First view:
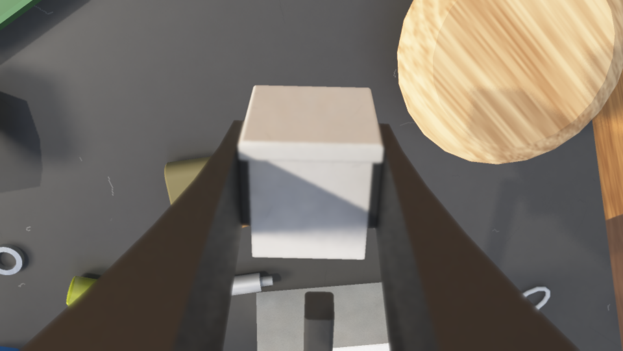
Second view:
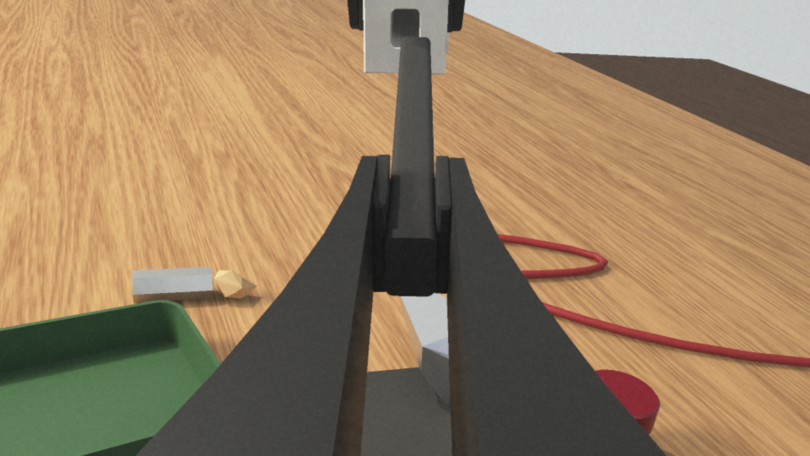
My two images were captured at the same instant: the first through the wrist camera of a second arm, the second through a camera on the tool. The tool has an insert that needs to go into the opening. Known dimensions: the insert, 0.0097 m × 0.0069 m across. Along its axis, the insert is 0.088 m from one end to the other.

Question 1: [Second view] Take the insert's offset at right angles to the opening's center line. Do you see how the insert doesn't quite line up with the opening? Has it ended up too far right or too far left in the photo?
It's ended up too far right.

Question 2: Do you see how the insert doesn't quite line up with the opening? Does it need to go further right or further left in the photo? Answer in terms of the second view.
It needs to go further left.
